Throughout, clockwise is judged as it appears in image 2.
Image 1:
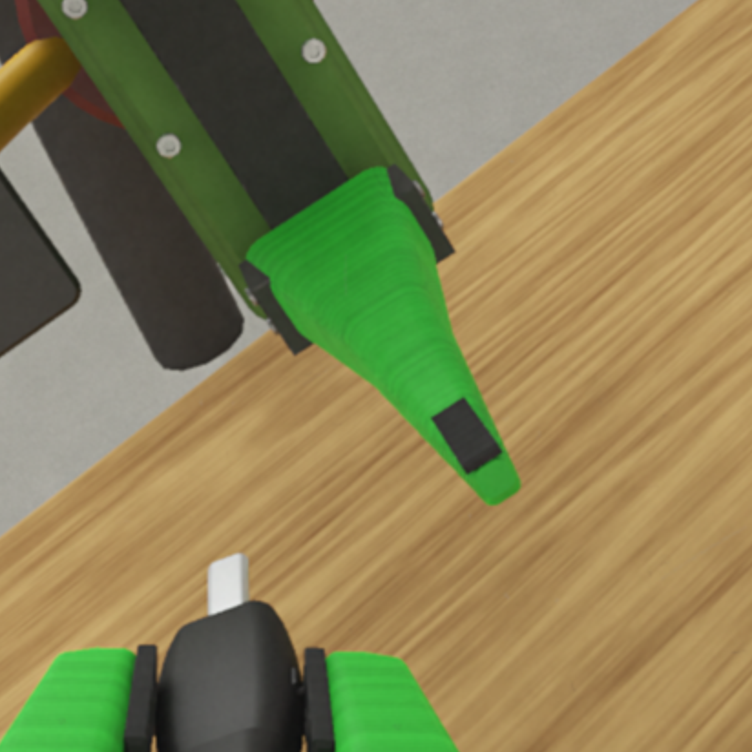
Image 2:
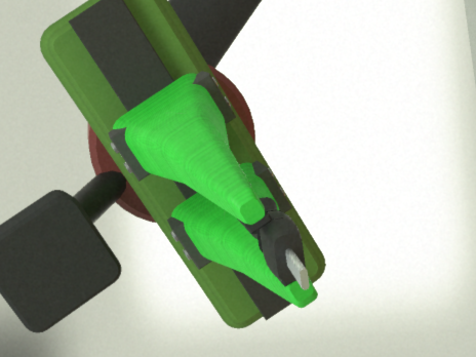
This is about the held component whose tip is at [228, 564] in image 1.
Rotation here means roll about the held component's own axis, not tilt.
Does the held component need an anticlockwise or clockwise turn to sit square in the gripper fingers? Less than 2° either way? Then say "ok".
Anticlockwise
